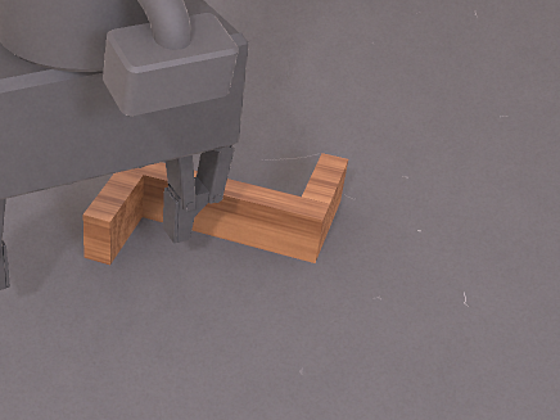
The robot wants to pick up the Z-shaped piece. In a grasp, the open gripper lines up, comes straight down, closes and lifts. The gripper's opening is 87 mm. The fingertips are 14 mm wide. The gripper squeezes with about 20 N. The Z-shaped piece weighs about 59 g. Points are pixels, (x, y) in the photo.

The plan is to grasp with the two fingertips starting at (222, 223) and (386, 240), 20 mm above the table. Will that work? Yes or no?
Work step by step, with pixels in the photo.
Way in: clear.
The fingers overlap it by 10 mm from their tips.
They meet a corner or a slope.
That's too steep for friction to hold.
Answer: No
